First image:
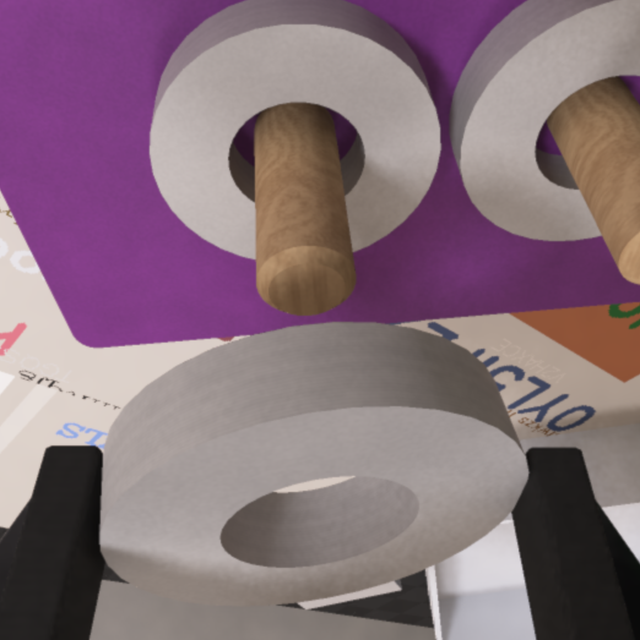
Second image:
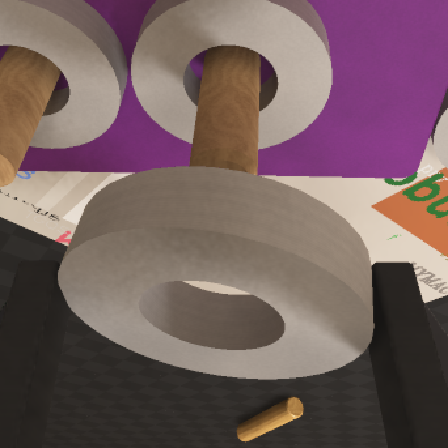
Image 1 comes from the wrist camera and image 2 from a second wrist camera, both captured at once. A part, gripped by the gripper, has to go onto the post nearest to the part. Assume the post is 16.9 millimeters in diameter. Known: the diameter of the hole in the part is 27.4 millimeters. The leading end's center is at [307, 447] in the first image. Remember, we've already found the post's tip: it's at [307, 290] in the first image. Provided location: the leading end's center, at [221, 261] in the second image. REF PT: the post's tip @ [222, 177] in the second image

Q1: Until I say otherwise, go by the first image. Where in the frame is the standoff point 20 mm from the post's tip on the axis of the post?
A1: [314, 390]
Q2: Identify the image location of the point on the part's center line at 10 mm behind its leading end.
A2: [318, 510]
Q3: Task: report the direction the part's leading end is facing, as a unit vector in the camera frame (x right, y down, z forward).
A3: [-0.17, -0.74, 0.66]
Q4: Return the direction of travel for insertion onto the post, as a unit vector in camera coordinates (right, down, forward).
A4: [-0.07, -0.74, 0.67]
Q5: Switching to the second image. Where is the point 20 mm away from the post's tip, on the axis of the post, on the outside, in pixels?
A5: [216, 248]
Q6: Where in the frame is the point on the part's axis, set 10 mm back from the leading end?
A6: [212, 307]
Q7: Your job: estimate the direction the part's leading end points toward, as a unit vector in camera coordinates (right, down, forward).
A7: [0.16, -0.73, 0.67]
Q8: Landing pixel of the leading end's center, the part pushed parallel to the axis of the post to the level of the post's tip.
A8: [228, 162]
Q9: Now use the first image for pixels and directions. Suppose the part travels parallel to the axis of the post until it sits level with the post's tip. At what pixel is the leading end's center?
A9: [298, 313]
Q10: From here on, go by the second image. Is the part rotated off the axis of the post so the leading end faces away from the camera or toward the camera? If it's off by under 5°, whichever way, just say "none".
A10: none
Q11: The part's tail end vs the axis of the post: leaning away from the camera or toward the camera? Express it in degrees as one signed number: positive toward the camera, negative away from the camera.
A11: 0
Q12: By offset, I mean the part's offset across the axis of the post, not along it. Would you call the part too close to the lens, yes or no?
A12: Yes
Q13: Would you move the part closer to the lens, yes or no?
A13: No
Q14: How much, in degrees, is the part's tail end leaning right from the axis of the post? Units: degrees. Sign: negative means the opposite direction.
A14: -6
